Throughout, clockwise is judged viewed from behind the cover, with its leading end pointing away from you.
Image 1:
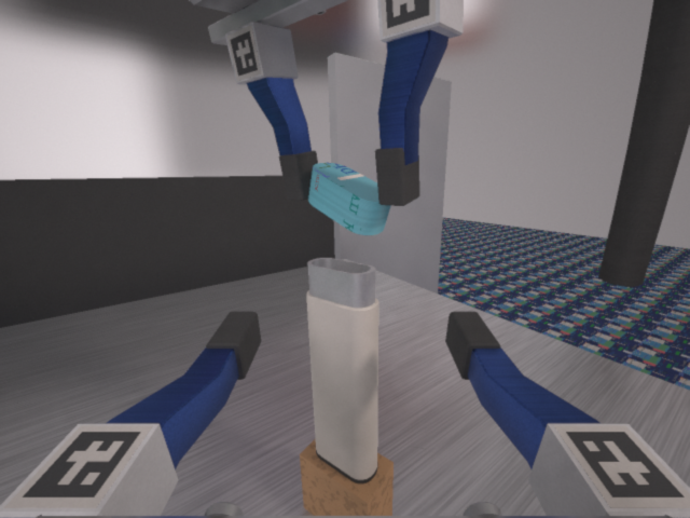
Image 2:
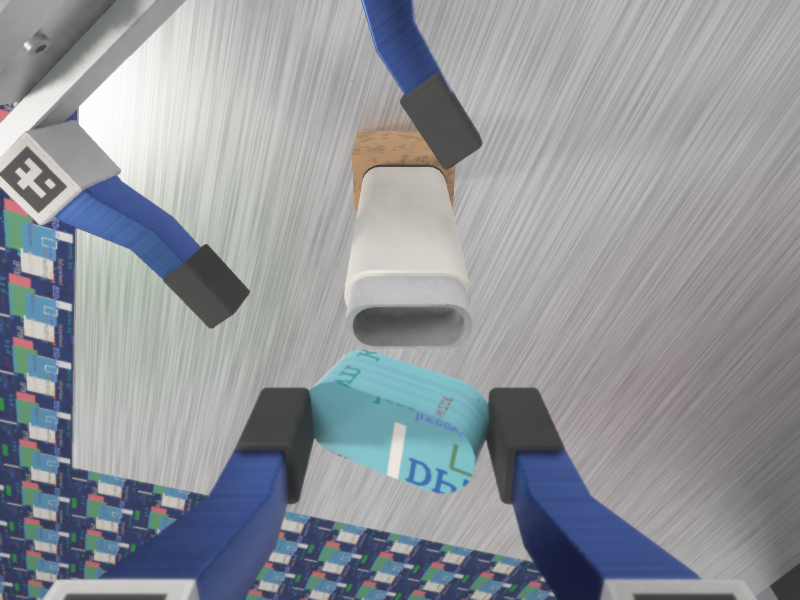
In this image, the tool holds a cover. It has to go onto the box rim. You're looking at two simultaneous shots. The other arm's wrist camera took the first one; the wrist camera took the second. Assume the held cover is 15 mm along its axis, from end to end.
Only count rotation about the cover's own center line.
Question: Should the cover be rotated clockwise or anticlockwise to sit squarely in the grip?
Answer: Anticlockwise
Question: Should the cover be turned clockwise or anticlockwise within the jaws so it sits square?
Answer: Anticlockwise
